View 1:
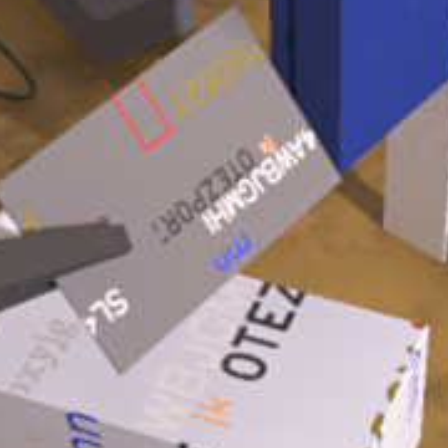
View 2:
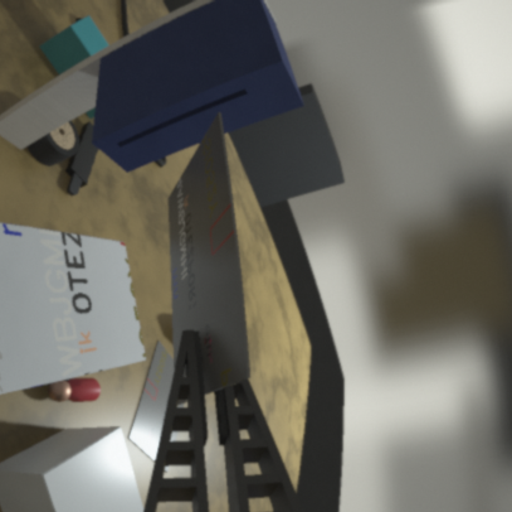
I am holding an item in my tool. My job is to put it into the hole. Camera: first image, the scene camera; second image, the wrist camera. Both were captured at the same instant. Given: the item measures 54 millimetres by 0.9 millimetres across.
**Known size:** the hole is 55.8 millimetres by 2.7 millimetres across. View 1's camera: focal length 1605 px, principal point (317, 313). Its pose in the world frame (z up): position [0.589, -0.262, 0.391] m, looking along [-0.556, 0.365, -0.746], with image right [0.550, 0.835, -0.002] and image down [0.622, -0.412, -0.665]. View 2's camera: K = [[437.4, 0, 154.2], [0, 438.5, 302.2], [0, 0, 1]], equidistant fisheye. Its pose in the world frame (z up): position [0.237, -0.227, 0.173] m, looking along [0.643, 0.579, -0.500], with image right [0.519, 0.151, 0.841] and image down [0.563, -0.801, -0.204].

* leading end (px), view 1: (288, 94)
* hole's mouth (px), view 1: (291, 50)
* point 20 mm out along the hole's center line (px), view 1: (242, 88)
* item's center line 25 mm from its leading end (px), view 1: (226, 145)
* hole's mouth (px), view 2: (178, 118)
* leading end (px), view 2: (191, 160)
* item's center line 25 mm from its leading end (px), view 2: (195, 216)
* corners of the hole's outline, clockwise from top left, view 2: (116, 143), (244, 88), (247, 93), (120, 147)
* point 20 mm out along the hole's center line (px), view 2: (181, 158)
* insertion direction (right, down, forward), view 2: [-0.01, -0.93, 0.36]
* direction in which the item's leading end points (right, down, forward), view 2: [-0.02, -0.94, 0.35]
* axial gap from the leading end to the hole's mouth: 13.2 mm
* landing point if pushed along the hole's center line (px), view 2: (189, 134)
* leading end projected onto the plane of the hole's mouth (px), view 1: (320, 68)
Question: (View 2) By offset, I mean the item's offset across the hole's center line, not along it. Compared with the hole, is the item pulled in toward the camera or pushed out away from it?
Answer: Pushed out
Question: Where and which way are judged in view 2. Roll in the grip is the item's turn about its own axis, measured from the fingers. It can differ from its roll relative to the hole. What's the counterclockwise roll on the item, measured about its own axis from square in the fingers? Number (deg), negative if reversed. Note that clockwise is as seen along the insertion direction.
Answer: -15
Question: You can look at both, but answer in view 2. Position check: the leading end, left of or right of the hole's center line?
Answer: right
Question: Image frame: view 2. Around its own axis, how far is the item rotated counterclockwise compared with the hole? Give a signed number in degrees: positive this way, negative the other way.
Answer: +41
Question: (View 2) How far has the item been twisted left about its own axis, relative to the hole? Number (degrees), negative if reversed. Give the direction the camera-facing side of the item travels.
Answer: +41
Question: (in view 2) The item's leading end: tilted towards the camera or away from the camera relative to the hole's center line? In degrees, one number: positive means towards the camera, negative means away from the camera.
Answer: 0
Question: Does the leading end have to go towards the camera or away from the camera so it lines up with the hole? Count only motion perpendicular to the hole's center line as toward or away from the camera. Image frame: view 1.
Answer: away
